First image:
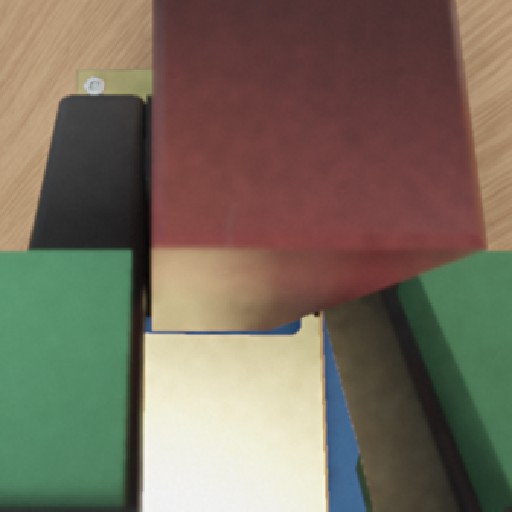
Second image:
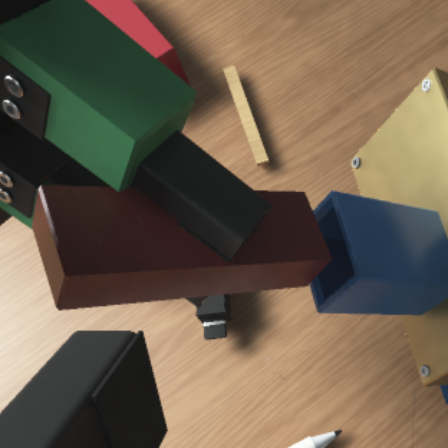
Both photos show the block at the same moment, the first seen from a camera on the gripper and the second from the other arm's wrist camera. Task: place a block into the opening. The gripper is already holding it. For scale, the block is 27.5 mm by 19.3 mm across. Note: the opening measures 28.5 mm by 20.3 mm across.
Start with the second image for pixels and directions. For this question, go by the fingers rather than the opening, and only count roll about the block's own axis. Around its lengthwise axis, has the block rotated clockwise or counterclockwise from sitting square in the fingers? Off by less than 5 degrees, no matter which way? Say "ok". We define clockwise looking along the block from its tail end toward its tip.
ok
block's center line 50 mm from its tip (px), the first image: (243, 171)
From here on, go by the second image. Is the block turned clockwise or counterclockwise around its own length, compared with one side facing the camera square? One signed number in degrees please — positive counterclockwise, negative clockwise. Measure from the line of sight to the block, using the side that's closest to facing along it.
31
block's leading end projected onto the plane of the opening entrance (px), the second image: (325, 242)
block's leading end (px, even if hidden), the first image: (208, 247)
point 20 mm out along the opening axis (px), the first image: (220, 219)
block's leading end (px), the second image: (307, 240)
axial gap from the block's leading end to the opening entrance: 7.8 mm
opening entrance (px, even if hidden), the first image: (218, 229)
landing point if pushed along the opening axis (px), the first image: (209, 249)
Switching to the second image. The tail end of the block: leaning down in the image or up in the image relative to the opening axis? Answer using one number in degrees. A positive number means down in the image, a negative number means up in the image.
7
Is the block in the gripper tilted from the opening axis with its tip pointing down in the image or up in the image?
up
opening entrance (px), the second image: (325, 253)
